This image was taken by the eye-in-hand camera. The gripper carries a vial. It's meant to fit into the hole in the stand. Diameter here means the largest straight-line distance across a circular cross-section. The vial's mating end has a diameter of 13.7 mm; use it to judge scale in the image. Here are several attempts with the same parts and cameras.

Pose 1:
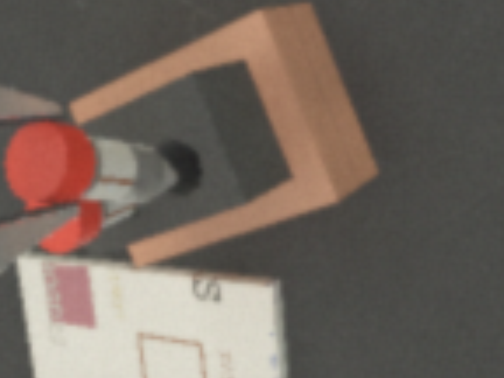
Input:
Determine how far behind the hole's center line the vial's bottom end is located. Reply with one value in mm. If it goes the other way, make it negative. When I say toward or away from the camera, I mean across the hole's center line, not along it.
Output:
0.7
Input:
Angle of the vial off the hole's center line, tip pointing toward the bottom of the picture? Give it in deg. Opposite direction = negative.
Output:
17.7
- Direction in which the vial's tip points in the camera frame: [0.46, 0.10, 0.88]
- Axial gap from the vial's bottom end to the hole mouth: 2.4 mm

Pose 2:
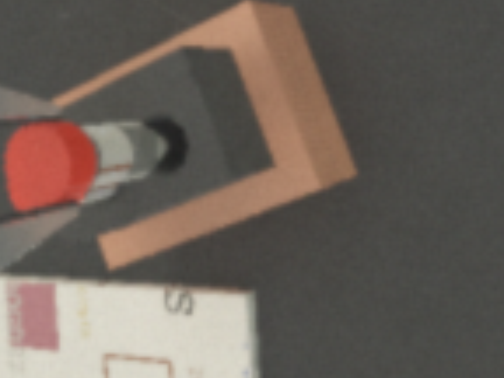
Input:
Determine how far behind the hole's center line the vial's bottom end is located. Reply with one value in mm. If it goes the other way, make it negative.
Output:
0.0
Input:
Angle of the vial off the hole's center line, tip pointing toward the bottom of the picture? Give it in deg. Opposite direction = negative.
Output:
0.0
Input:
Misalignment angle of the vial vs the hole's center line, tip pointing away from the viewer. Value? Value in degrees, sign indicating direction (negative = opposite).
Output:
0.0
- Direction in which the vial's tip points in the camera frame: [0.39, -0.09, 0.92]
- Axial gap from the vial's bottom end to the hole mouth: 0.2 mm
